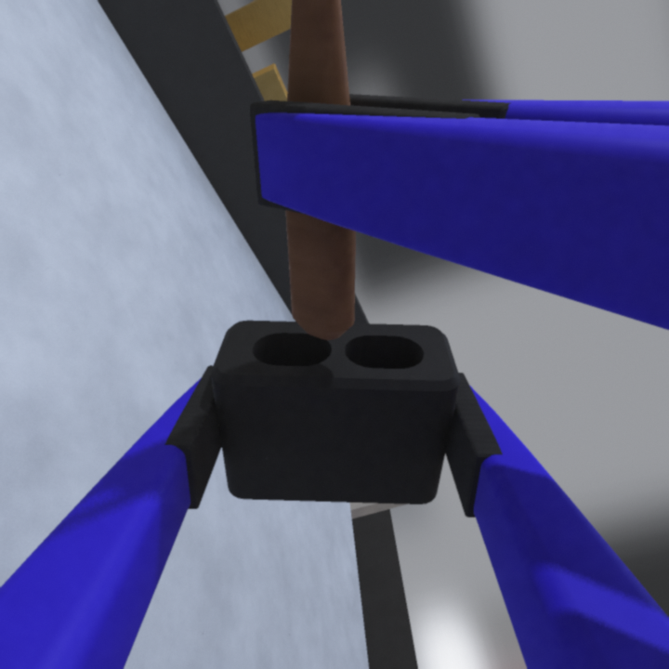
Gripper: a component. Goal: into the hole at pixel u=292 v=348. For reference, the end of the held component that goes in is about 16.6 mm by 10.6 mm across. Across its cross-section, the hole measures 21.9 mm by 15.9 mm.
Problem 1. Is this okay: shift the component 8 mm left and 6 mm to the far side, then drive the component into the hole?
No. Roll the component 32 deg counterclockwise, as seen from its rear end. Then make that move, and slide it straight in.
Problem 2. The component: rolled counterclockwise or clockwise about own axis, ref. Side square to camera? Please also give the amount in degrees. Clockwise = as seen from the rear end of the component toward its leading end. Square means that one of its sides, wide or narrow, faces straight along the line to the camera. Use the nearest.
35 deg clockwise
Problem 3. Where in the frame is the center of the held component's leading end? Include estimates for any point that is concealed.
(323, 331)
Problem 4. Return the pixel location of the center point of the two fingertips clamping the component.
(291, 146)
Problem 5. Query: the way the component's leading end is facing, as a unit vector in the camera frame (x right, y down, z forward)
[0.01, 0.84, 0.54]
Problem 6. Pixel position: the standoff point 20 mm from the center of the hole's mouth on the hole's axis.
(290, 283)
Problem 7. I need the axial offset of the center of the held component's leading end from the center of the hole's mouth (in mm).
10
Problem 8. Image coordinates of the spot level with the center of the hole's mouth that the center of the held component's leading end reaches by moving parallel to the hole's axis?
(322, 362)
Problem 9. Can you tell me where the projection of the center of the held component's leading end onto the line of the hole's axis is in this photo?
(291, 318)
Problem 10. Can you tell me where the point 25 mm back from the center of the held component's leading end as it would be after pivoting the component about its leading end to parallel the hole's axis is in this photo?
(324, 238)
